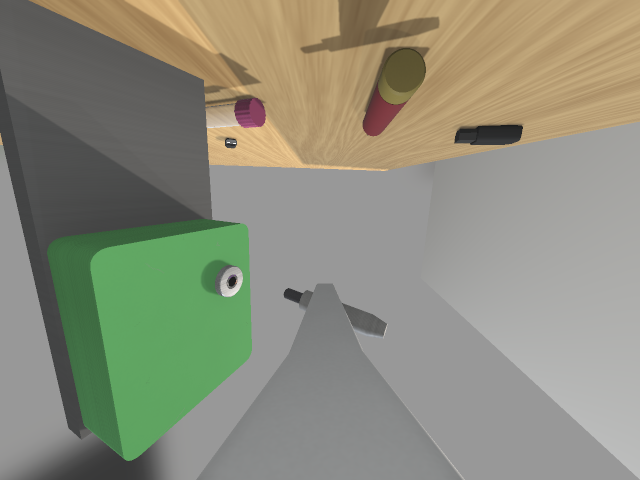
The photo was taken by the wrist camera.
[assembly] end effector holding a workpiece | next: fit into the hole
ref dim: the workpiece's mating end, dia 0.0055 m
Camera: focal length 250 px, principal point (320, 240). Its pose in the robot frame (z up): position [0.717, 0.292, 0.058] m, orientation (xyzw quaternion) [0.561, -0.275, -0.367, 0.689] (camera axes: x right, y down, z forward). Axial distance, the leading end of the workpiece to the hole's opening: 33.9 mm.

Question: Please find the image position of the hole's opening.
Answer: (232, 281)
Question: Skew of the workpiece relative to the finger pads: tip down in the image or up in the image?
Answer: up
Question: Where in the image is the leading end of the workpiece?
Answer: (285, 292)
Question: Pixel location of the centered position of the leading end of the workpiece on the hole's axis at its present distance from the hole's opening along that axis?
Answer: (282, 294)
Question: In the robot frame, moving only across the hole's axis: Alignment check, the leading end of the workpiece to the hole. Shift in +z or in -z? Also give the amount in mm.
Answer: 0.0 mm
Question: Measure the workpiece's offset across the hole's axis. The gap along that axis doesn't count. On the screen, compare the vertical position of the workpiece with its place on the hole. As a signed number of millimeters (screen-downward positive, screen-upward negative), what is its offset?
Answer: -1.3 mm
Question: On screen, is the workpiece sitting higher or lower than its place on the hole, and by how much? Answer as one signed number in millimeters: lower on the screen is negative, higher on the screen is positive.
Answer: +1.3 mm
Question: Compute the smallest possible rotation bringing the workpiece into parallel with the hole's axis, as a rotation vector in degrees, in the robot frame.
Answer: [4, 6, 0]
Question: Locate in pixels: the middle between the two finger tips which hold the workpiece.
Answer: (325, 305)
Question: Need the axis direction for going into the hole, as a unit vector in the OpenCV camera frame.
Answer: [-0.90, -0.12, 0.41]
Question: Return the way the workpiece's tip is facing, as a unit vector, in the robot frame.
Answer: [-0.87, 0.48, -0.13]
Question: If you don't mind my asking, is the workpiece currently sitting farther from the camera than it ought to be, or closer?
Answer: farther
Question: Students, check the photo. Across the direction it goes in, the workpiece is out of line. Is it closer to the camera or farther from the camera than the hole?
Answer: Farther
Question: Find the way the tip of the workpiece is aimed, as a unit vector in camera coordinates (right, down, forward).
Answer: [-0.89, -0.25, 0.38]
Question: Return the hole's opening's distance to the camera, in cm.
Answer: 15.2 cm
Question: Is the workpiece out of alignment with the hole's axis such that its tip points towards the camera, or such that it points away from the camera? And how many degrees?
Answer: towards, 4°
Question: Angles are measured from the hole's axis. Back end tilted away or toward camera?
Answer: away
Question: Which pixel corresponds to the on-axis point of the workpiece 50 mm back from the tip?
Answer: (380, 329)
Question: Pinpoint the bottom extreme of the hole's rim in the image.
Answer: (230, 286)
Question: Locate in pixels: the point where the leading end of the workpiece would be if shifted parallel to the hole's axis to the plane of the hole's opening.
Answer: (235, 280)
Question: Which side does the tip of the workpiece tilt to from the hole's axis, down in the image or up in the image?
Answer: up
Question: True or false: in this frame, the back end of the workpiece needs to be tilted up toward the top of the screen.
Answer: True
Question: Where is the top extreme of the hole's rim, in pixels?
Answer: (233, 276)
